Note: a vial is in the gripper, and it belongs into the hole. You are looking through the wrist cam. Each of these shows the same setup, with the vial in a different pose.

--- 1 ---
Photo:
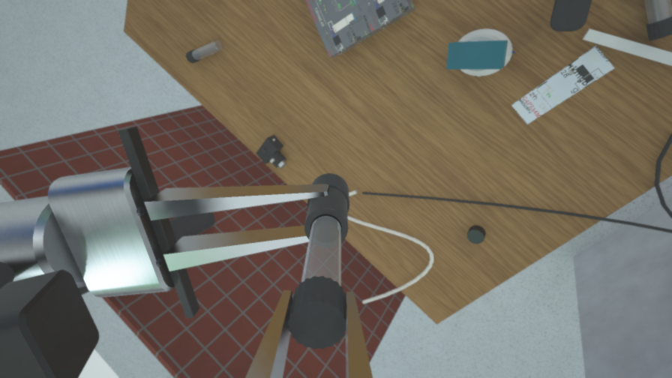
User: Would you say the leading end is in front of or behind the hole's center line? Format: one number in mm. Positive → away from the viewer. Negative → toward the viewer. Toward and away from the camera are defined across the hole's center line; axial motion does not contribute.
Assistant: 0.0
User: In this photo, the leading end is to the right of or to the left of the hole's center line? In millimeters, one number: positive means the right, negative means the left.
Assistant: 0.0
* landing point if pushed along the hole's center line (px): (326, 228)
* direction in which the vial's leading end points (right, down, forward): [0.01, -0.33, 0.94]
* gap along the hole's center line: 0.2 mm

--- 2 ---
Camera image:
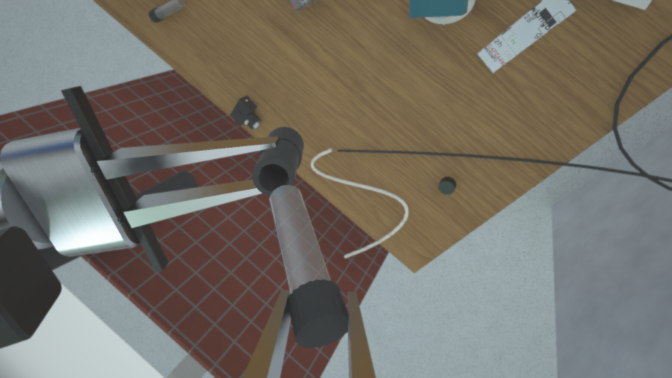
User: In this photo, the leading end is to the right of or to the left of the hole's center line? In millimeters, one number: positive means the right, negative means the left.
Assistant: 8.3
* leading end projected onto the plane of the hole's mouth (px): (289, 178)
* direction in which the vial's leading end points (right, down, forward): [-0.28, -0.61, 0.74]
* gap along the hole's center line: 21.8 mm

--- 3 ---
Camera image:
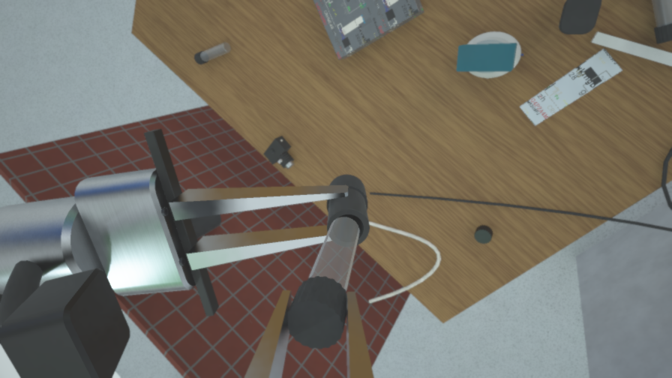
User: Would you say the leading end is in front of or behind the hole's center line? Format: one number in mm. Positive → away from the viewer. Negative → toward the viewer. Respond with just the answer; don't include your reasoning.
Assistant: -2.0
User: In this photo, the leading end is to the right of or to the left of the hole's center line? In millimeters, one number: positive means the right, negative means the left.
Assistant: -1.7
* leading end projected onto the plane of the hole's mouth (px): (344, 225)
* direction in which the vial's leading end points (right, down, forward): [0.16, -0.32, 0.93]
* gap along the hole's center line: 5.6 mm

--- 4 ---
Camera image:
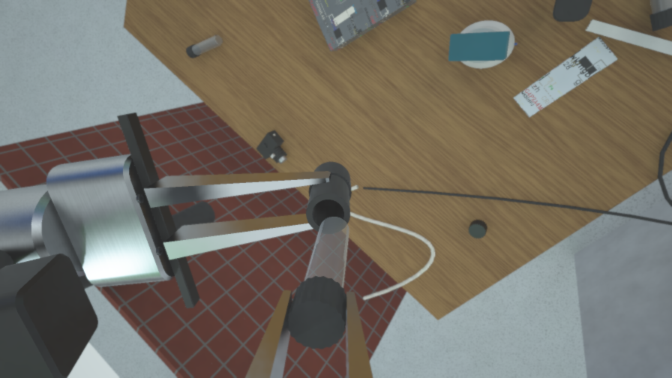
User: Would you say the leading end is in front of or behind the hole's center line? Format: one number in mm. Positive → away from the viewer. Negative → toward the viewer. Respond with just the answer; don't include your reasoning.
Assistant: 7.9
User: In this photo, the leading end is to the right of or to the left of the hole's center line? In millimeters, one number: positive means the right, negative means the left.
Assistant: 3.7
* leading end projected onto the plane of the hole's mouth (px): (334, 228)
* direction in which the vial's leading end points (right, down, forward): [0.08, -0.32, 0.94]
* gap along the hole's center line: 0.6 mm

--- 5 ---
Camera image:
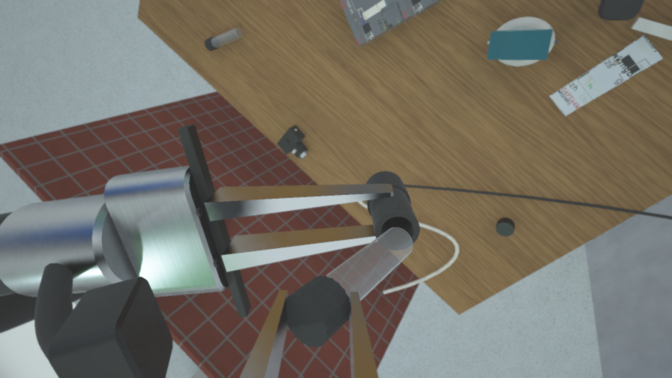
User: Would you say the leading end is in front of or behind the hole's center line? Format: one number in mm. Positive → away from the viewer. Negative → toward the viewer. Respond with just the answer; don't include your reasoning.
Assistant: 1.7
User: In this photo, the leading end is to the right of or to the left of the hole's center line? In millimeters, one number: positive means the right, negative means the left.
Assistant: -0.5
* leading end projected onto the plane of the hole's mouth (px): (397, 234)
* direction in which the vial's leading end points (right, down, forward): [0.58, -0.25, 0.78]
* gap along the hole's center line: 6.7 mm

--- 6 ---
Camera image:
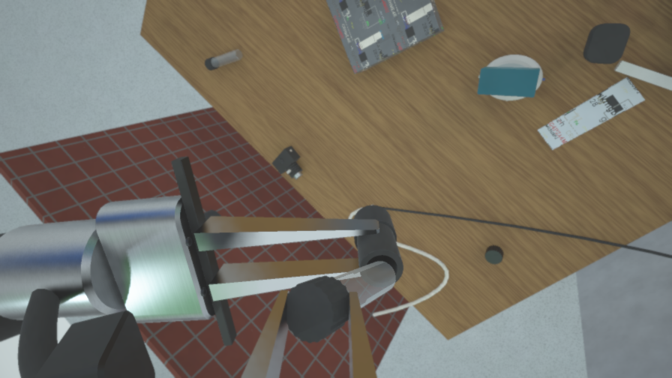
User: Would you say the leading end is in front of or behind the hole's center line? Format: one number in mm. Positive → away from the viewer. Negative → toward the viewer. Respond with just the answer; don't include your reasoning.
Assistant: 1.5
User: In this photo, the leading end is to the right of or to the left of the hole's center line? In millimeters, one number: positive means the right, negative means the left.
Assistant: -0.6
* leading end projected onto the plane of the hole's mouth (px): (380, 271)
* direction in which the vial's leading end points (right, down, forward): [0.45, 0.06, 0.89]
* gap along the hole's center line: 4.0 mm

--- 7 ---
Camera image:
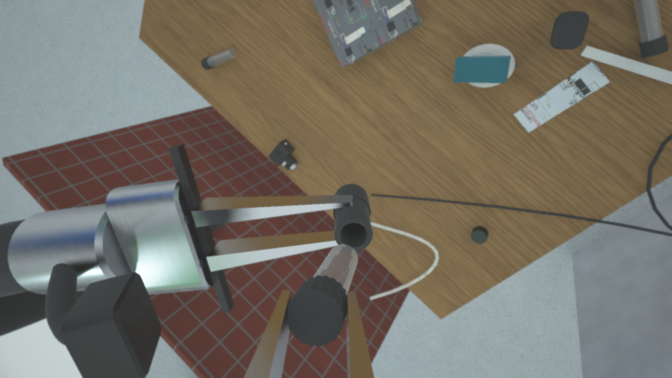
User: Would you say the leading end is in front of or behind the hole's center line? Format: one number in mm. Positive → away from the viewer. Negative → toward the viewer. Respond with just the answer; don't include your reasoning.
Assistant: -0.5
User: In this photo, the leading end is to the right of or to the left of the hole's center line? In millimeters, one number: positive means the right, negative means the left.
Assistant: -6.1
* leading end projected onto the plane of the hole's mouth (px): (343, 235)
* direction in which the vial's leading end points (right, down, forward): [0.15, -0.07, 0.99]
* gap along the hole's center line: 25.9 mm

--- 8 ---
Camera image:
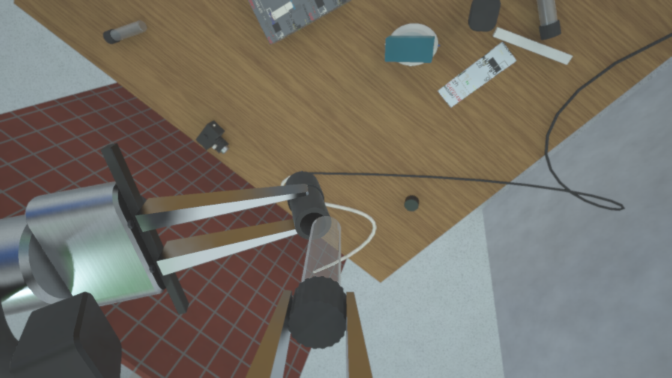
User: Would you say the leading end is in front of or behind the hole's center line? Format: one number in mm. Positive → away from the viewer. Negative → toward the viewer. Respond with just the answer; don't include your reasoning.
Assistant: -13.5
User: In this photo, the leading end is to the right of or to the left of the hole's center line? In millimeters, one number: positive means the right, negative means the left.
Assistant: 6.0
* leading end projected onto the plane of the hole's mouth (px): (316, 202)
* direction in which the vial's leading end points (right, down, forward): [0.01, -0.33, 0.94]
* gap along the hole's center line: 30.5 mm
